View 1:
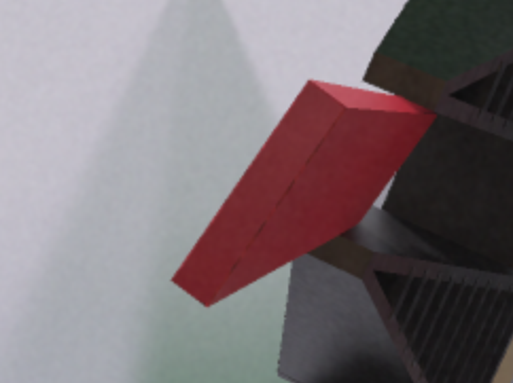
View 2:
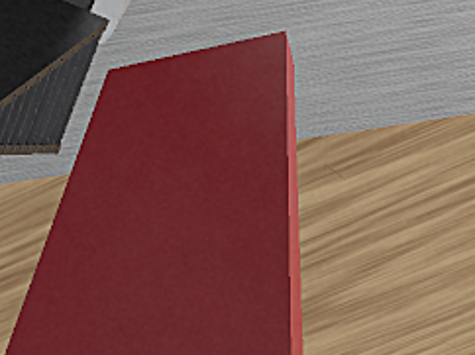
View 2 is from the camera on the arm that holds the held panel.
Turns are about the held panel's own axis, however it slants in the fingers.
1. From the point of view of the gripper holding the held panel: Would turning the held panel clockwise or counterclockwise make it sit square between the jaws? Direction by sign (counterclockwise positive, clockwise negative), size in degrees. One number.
-13
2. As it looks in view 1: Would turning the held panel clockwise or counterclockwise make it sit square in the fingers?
counterclockwise
